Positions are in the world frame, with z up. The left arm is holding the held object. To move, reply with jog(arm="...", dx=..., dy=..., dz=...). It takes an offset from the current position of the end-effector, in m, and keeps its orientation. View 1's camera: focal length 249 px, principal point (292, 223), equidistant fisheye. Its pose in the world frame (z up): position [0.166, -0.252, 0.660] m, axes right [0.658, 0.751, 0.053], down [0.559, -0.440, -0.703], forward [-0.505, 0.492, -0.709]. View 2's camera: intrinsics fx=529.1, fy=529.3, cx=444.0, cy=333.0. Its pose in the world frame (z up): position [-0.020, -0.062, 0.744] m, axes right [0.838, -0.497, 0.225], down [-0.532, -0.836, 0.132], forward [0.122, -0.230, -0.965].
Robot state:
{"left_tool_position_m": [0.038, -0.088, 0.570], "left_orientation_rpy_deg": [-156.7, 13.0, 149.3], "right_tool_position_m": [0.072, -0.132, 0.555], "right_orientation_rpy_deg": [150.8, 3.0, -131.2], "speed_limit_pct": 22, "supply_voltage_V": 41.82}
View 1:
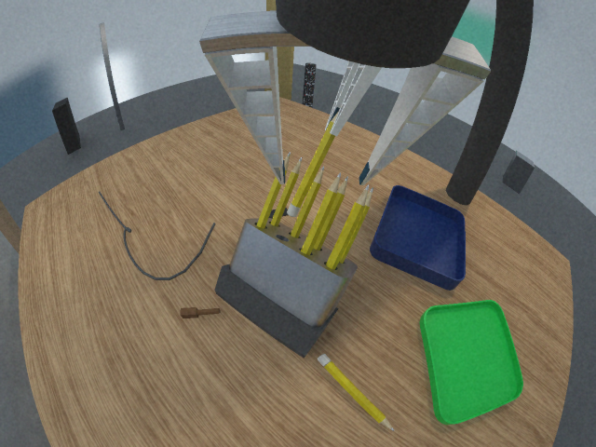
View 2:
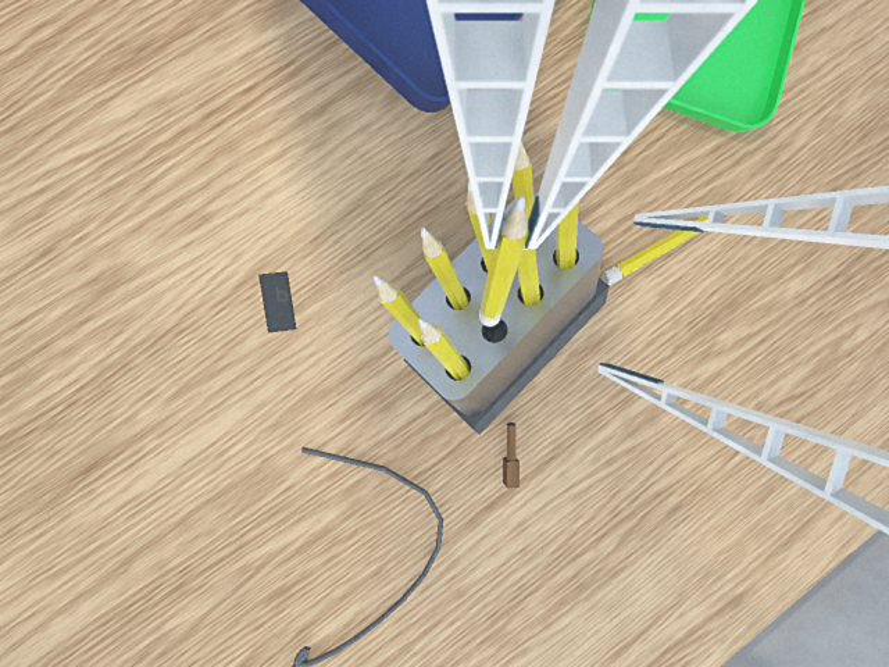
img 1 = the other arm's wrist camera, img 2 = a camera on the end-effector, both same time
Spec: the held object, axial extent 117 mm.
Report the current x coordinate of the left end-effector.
0.038
